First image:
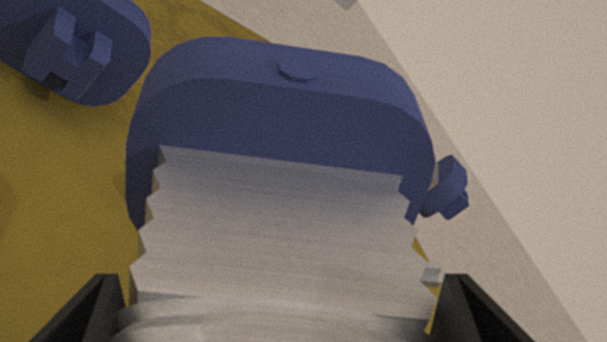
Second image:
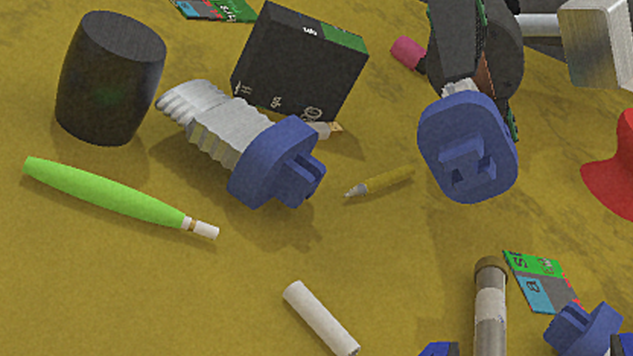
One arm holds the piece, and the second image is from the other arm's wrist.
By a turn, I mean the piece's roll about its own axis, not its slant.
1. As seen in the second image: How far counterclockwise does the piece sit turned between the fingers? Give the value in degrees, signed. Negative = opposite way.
9
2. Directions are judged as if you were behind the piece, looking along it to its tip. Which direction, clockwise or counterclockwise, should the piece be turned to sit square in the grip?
Counterclockwise
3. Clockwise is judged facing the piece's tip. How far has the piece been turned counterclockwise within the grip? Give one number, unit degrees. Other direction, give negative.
9
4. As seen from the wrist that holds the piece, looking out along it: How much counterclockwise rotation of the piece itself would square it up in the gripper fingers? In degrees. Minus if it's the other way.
9
